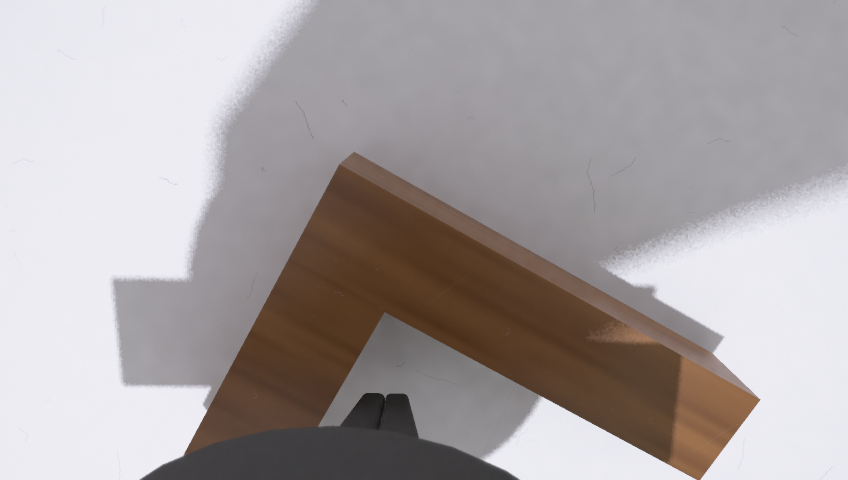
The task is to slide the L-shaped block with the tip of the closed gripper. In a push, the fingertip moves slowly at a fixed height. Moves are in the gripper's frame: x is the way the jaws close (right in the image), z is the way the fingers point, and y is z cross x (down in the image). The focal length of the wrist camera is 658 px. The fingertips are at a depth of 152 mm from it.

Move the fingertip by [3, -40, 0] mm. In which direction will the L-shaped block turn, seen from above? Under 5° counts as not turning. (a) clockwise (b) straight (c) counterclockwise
a

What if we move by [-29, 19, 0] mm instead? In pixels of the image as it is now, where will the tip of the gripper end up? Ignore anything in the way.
[265, 473]

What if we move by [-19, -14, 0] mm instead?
[303, 344]

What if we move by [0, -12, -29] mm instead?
[374, 417]
